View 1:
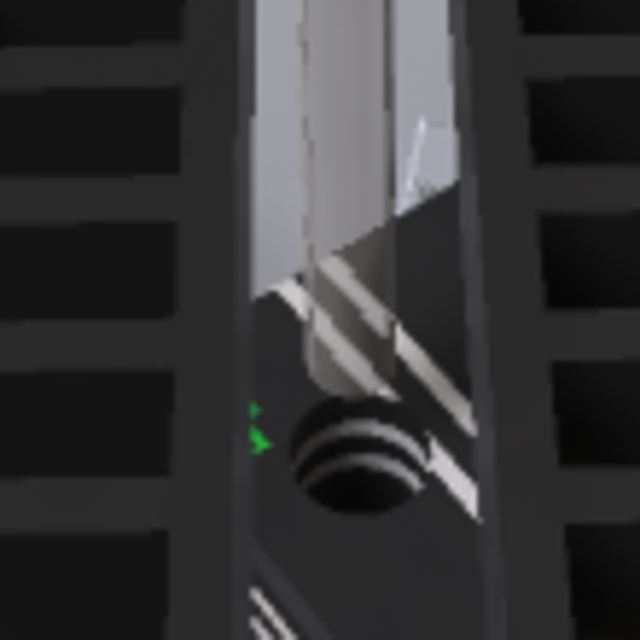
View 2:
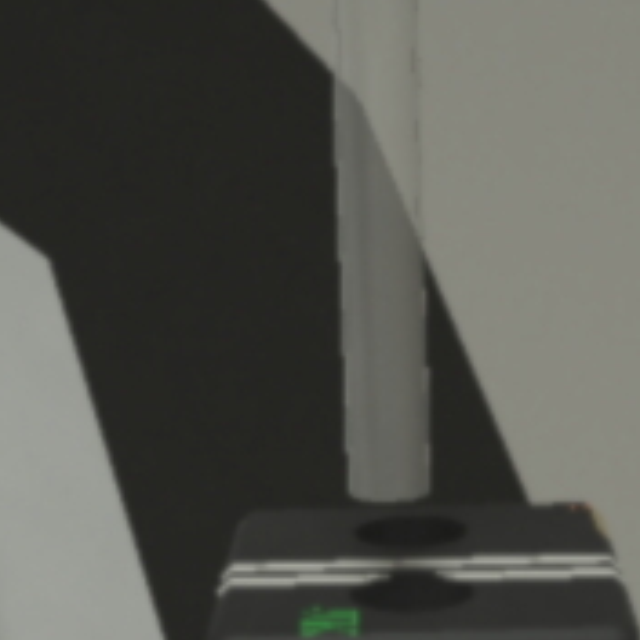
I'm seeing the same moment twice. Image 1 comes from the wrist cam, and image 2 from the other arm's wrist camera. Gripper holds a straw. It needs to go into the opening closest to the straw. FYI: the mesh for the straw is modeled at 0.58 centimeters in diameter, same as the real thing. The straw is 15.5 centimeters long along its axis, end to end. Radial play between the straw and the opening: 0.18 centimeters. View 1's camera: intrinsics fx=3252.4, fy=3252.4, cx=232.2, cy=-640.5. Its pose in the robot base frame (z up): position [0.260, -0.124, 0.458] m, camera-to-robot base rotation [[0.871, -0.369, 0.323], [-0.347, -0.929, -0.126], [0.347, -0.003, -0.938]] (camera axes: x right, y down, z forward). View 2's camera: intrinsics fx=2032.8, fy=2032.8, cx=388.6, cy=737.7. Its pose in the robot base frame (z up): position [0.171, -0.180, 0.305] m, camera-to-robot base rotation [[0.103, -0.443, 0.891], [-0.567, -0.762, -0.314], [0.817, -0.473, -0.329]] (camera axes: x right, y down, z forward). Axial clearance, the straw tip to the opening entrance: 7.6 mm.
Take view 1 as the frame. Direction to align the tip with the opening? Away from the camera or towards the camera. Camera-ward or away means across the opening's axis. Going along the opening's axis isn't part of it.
towards
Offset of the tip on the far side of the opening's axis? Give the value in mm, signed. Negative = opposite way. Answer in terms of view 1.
1.5
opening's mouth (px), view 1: (360, 452)
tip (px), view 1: (351, 360)
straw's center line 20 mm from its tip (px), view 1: (347, 150)
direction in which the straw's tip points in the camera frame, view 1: [0.03, 0.81, 0.58]
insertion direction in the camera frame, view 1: [0.04, 0.81, 0.58]
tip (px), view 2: (389, 491)
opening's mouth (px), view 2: (411, 592)
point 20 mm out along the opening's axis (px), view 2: (404, 320)
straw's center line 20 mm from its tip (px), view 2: (380, 209)
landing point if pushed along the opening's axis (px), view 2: (392, 590)
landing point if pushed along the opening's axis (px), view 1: (353, 433)
